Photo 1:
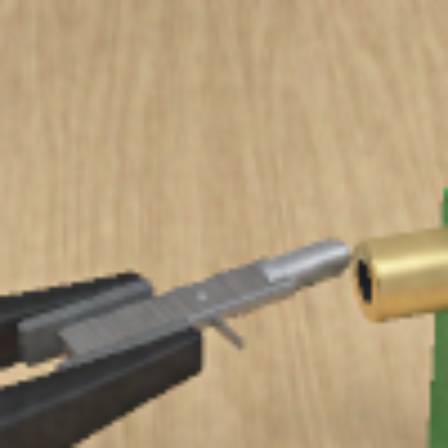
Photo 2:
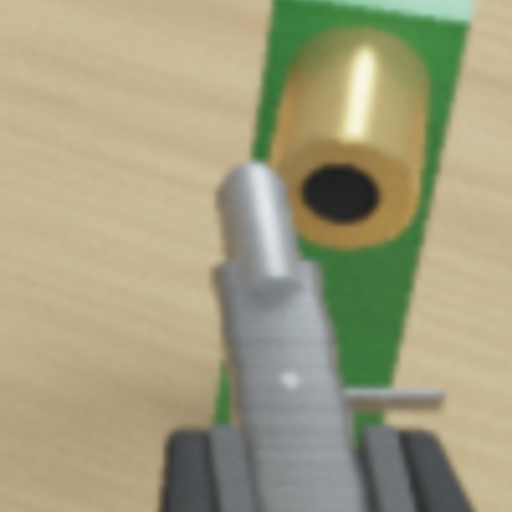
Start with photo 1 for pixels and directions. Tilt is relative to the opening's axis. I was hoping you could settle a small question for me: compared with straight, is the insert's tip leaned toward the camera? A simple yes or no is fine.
No

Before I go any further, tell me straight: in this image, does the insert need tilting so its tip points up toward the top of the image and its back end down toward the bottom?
No

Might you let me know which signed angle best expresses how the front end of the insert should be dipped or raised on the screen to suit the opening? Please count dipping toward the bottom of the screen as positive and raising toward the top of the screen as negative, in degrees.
+9°

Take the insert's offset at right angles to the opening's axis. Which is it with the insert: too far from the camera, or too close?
Too far from the camera, 6.0 mm.

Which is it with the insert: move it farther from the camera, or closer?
Move it closer to the camera, 6.0 mm.

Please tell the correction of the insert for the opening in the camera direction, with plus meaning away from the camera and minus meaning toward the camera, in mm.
-6.0 mm

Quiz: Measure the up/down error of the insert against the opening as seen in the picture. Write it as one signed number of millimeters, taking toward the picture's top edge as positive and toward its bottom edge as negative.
+4.7 mm

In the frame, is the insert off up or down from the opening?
up
